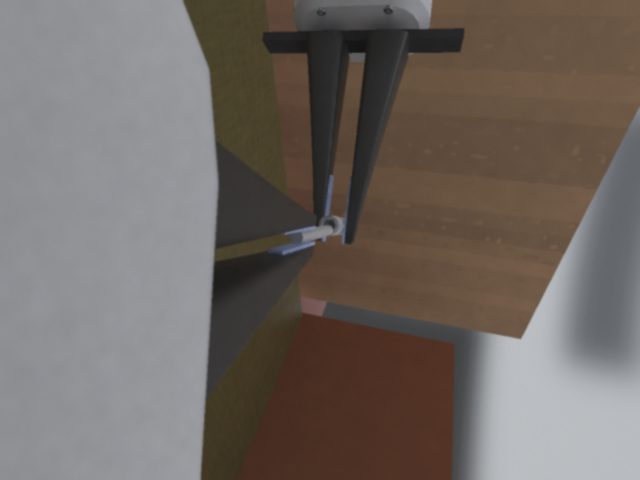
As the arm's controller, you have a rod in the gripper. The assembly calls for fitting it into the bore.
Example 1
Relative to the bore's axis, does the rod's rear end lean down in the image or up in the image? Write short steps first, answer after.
Tip at (327, 230)
30 mm back along its center line: (310, 234)
If it were straight, that would be at (311, 230)
The difference has a component of 3.5 px down in the image
At about 2.49 px/mm, that's 3.5 / 2.49 = 1.4 mm
Its rear end leans asin(1.4 / 30) = 3° that way, so its tip points up in the image
Answer: Down

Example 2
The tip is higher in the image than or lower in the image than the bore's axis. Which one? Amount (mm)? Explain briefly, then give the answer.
Tip at (327, 230), bore at (328, 225)
Gap along the axis ≈ 0.8 mm
Pushed straight in, it lands at (328, 230)
Its miss has a component of 5.0 px down in the image
Scale that way ≈ 2.08 px/mm
Offset = 5.0 / 2.08 = 2.4 mm
Answer: Lower, 2.4 mm

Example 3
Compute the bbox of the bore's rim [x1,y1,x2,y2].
[322, 219, 334, 231]

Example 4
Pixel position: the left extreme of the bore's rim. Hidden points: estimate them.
(322, 225)

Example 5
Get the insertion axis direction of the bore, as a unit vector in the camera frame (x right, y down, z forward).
[0.22, -0.02, 0.97]

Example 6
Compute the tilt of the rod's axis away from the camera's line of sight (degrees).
14°
